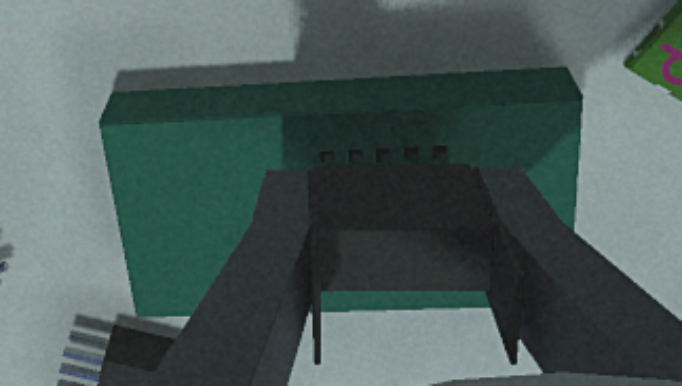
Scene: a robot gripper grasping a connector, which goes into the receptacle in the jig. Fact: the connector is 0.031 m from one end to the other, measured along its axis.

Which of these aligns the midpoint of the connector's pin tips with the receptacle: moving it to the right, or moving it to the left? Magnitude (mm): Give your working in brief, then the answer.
Leading end at [384, 169], receptacle at [383, 167]
Gap along the axis ≈ 0.9 mm
Pushed straight in, it lands at [384, 167]
Its miss has a component of 0.9 px to the right
Scale that way ≈ 5.52 px/mm
Offset = 0.9 / 5.52 = 0.2 mm
So: Left, 0.2 mm
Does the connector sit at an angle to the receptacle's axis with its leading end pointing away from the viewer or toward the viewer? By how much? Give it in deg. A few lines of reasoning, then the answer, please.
If it were straight, the connector would be seen about 33° from end-on
It's seen about 27° from end-on
Its tail end leans 33 - 27 = 6° toward the viewer, so its leading end points away from the viewer
So: Away, 6°
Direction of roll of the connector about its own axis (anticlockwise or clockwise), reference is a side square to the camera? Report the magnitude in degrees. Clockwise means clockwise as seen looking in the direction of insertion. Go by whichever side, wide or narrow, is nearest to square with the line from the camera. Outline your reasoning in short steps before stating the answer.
Across its leading end, its midline runs from [324, 170] to [445, 168]
Square to the camera, that would run from [325, 181] to [444, 157]
So it's rolled about 12° clockwise
So: Clockwise, 12°
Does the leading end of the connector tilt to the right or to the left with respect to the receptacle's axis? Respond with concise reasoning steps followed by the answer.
Leading end at [384, 169]
30 mm back along its center line: [404, 259]
If it were straight, that would be at [396, 274]
The difference has a component of 9.4 px to the right
At about 6.64 px/mm, that's 9.4 / 6.64 = 1.4 mm
Its tail end leans asin(1.4 / 30) = 3° that way, so its leading end points to the left
So: Left
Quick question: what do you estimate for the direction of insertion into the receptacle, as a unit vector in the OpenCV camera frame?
[0.07, -0.44, 0.89]
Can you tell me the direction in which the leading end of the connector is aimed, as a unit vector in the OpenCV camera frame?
[0.04, -0.35, 0.93]
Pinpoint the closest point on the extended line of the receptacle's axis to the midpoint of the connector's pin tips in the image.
[383, 169]
